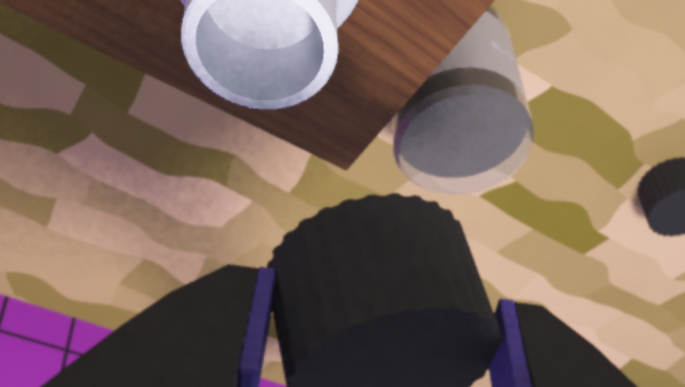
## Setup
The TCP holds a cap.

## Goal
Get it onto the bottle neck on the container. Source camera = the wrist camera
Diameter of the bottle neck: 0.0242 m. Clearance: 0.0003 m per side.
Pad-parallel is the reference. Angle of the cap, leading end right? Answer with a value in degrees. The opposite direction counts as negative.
-16
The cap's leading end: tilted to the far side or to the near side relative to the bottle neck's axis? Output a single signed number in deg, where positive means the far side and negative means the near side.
-3
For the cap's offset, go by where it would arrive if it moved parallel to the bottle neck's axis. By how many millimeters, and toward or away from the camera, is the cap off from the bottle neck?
12.7 mm away from the camera.
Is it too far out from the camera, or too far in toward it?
Too far out from the camera, 12.7 mm.
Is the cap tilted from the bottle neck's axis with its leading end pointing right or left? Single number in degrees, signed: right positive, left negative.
-10
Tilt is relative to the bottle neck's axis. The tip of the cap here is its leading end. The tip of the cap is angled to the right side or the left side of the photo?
It is angled to the left side.
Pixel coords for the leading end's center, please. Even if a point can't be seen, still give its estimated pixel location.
(367, 263)
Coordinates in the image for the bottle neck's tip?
(260, 48)
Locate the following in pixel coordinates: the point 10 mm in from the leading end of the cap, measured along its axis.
(382, 318)
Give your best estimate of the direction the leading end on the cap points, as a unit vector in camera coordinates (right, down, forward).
[-0.24, -0.83, 0.51]
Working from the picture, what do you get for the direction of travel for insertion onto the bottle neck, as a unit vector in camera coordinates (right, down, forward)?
[-0.08, -0.81, 0.58]
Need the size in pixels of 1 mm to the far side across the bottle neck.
5.6
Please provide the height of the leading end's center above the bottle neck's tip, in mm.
33.3
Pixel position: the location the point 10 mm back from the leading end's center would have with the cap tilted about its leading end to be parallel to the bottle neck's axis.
(370, 317)
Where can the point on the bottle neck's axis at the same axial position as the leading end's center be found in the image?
(251, 199)
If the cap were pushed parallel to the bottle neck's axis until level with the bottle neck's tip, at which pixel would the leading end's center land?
(358, 116)
